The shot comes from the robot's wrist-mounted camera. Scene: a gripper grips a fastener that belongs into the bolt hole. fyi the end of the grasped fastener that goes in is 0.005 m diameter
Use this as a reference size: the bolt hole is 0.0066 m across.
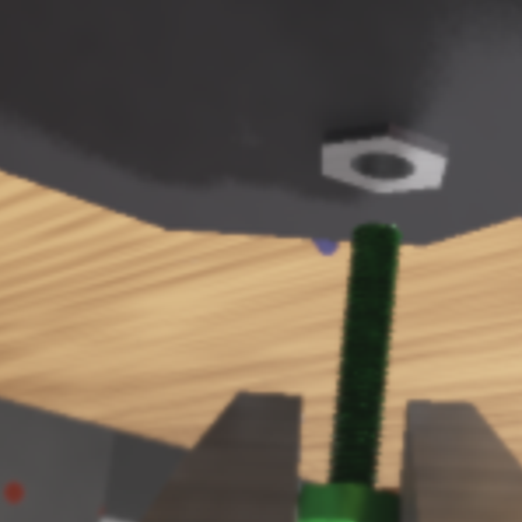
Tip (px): (377, 231)
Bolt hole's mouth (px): (382, 166)
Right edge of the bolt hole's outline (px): (415, 169)
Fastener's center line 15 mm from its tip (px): (362, 382)
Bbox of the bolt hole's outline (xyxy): [349, 152, 415, 179]
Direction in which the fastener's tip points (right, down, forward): [0.10, -0.96, 0.27]
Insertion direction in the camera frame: [0.10, -0.96, 0.27]
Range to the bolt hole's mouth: 13.4 cm
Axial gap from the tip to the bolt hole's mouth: 0.0078 m
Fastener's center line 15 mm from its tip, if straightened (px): (362, 382)
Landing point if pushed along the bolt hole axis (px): (385, 157)
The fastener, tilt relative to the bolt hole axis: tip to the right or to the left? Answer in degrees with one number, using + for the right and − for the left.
0
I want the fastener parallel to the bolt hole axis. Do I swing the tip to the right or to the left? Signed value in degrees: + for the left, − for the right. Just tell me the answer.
0
